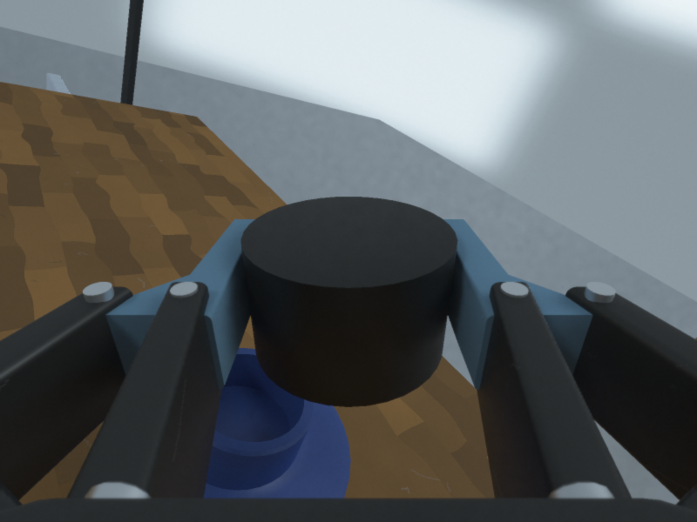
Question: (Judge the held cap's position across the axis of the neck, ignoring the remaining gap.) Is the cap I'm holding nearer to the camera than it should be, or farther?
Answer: It's nearer than it should be.
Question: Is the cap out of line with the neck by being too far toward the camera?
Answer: Yes
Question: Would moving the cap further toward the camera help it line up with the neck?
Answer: No
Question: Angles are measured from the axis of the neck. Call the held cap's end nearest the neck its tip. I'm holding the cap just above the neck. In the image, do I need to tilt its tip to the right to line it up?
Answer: No
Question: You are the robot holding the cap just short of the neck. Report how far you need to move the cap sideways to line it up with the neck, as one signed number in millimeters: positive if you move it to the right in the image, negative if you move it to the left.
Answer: -19.8 mm
